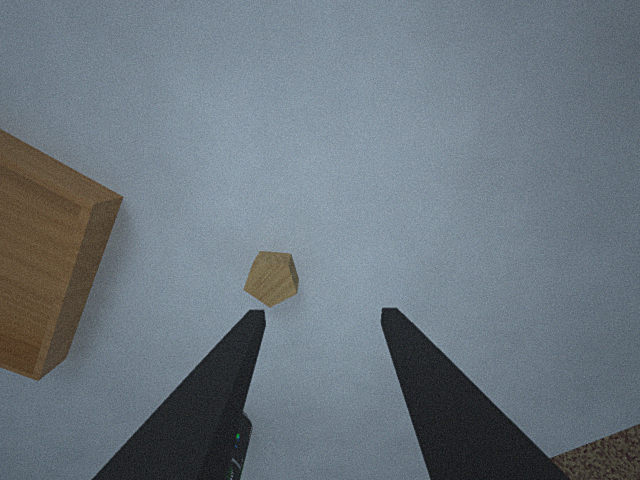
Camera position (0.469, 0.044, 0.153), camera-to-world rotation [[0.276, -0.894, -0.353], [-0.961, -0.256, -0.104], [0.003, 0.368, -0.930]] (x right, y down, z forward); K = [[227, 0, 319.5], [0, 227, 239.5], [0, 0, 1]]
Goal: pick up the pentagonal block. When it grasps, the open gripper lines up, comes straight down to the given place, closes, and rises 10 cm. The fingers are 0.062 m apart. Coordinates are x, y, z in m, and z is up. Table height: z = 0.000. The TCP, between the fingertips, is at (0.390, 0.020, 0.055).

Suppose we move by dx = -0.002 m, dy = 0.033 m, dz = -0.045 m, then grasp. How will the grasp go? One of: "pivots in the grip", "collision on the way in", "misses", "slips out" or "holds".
holds

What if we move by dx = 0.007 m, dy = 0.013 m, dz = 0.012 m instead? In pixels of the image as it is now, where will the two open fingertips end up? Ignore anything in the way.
(234, 315) and (366, 313)

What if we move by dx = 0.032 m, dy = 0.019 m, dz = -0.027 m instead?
(254, 235) and (359, 233)

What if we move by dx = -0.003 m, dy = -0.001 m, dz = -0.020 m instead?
(273, 298) and (372, 297)

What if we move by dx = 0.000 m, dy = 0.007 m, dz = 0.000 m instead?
(252, 313) and (369, 311)
